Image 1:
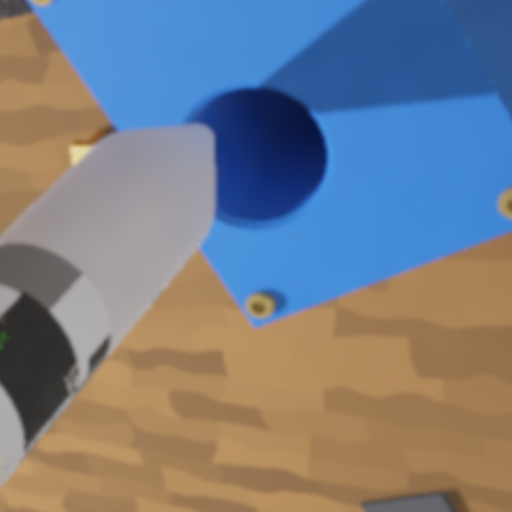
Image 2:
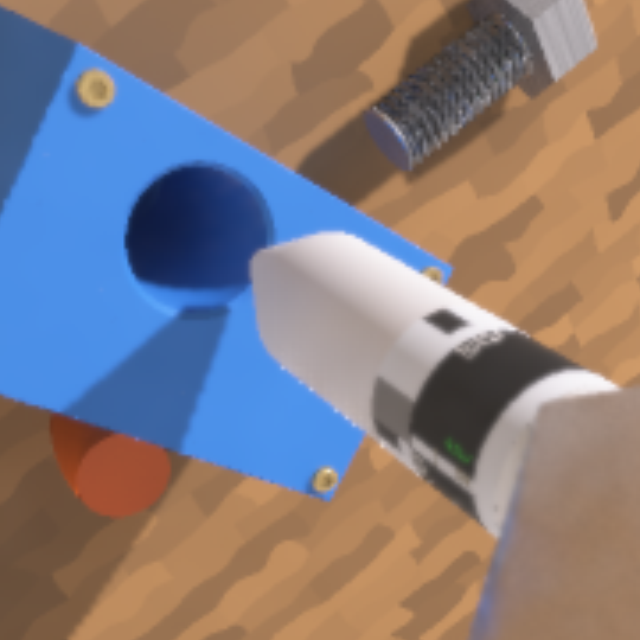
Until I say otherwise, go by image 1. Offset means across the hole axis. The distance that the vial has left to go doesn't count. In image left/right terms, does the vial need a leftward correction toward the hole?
No
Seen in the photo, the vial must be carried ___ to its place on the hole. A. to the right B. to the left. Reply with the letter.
A
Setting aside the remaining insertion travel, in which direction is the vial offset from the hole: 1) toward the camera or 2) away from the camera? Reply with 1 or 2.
1
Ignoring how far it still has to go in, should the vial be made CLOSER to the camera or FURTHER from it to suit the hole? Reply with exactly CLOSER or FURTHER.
FURTHER
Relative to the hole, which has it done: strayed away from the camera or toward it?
toward
